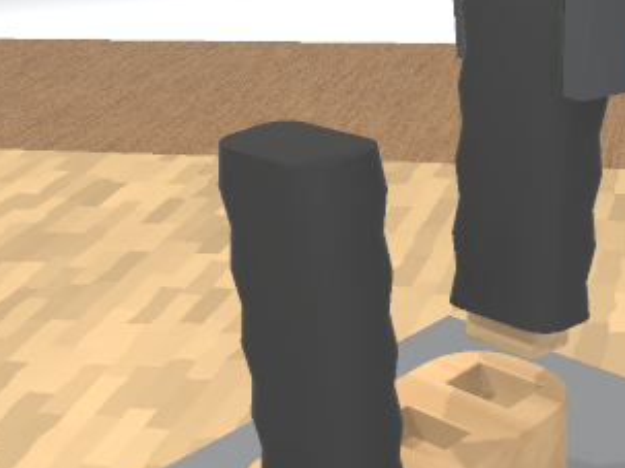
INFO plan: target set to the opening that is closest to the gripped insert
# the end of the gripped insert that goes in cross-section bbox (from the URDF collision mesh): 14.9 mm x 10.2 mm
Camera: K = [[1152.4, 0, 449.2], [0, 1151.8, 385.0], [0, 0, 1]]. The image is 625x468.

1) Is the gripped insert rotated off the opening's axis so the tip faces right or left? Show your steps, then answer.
Tip at (516, 341)
50 mm back along its center line: (534, 52)
If it were straight, that would be at (513, 58)
The difference has a component of 22.1 px right
At about 6.33 px/mm, that's 22.1 / 6.33 = 3.5 mm
Its top leans asin(3.5 / 50) = 4° that way, so its tip points left
=> left
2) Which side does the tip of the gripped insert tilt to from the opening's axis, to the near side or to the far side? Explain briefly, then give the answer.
If it were straight, the gripped insert would be seen about 63° from end-on
It's seen about 68° from end-on
Its top leans 68 - 63 = 5° to the far side, so its tip points to the near side
=> near side
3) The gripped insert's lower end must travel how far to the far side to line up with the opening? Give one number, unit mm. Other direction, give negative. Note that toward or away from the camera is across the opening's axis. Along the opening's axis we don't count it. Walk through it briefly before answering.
Tip at (516, 341), opening at (493, 383)
Gap along the axis ≈ 10.4 mm
Pushed straight in, it lands at (517, 392)
Its miss has a component of 9.6 px to the near side
Scale that way ≈ 2.7 px/mm
Offset = 9.6 / 2.7 = 3.6 mm
=> 3.6
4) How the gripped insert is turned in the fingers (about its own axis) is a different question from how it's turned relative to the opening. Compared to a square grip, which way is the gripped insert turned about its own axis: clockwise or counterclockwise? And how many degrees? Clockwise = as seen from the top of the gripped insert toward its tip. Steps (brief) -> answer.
Across its tip, its midline runs from (486, 331) to (548, 353)
Square in the fingers, that would run from (494, 328) to (539, 355)
So it's rolled about 17° counterclockwise
=> counterclockwise, 17°
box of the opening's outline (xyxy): [444, 360, 543, 407]
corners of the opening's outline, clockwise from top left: (444, 382), (480, 360), (543, 384), (508, 407)
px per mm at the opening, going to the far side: 2.7
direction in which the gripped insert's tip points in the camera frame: [-0.04, 0.91, 0.41]
